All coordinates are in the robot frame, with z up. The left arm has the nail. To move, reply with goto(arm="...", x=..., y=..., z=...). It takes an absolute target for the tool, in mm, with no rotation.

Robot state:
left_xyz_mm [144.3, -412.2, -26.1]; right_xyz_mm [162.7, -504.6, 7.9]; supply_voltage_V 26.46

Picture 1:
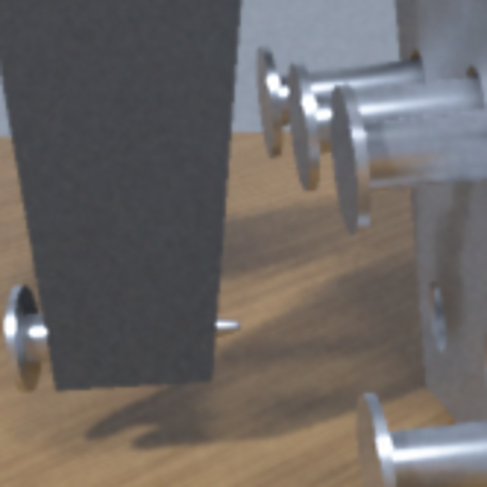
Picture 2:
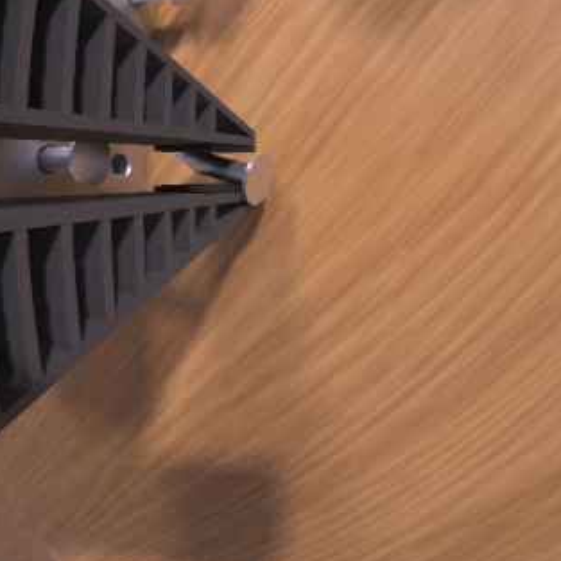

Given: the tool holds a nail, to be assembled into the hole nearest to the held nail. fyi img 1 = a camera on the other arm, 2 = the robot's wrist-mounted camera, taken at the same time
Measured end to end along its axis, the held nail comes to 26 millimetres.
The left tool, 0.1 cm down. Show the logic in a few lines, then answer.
Now at [144.3, -412.2, -26.1]
Move by [0.0, 0.0, -1.0]
x: 144.3 + 0.0 = 144.3
y: -412.2 + 0.0 = -412.2
z: -26.1 - 1.0 = -27.1
=> goto(arm="left", x=144.3, y=-412.2, z=-27.1)
